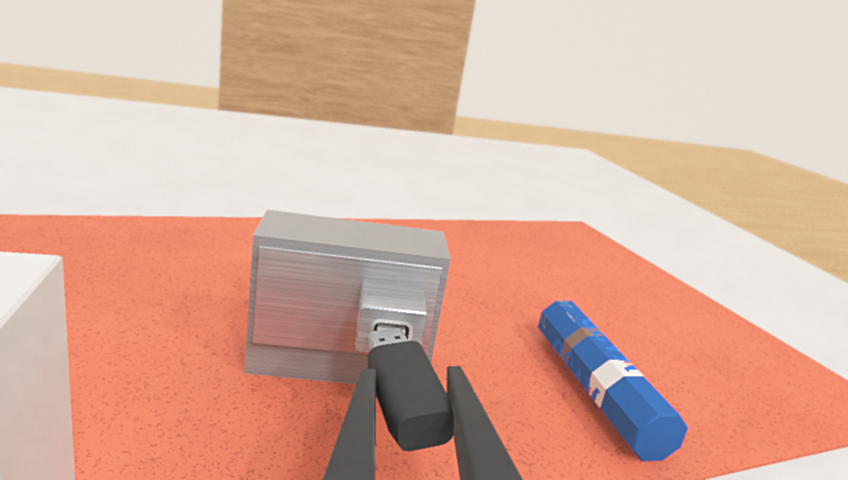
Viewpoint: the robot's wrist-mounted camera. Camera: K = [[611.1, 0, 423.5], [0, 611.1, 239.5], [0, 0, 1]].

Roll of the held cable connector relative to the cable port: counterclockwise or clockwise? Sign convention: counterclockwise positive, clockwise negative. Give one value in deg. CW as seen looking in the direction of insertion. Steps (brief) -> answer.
Across its tip, its midline runs from (368, 340) to (402, 335)
Matched to the cable port, that would run from (368, 338) to (402, 337)
So it's rolled about 9° counterclockwise
Answer: 9

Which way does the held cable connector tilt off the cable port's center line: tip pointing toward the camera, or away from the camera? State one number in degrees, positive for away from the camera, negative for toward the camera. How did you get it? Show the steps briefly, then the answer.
Tip at (385, 338)
30 mm back along its center line: (411, 397)
If it were straight, that would be at (386, 398)
The difference has a component of 1.3 px away from the camera
At about 3.28 px/mm, that's 1.3 / 3.28 = 0.4 mm
Its tail end leans asin(0.4 / 30) = 1° that way, so its tip points toward the camera
Answer: -1

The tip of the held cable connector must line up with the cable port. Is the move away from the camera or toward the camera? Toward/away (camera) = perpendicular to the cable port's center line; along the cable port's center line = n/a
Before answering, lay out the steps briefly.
Tip at (385, 338), cable port at (391, 332)
Gap along the axis ≈ 1.2 mm
Pushed straight in, it lands at (385, 335)
Its miss has a component of 3.0 px away from the camera
Scale that way ≈ 2.9 px/mm
Offset = 3.0 / 2.9 = 1.0 mm
Answer: toward

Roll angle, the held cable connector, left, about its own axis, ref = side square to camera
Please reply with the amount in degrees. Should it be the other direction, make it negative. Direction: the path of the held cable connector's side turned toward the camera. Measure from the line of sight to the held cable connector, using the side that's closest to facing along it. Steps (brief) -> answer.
Across its tip, its midline runs from (368, 340) to (402, 335)
Square to the camera, that would run from (369, 345) to (401, 330)
So it's rolled about 19° right
Answer: -19

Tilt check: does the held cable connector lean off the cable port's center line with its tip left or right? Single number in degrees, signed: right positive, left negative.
-12

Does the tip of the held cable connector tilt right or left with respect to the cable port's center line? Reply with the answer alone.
left

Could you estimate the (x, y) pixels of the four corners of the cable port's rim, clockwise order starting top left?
(374, 321), (410, 325), (407, 343), (372, 340)

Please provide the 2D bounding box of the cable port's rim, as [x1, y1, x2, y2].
[372, 321, 410, 343]

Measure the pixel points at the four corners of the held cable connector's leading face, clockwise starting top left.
(368, 331), (402, 326), (402, 344), (368, 349)

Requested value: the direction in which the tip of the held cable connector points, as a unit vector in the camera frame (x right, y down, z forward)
[-0.28, -0.36, 0.89]
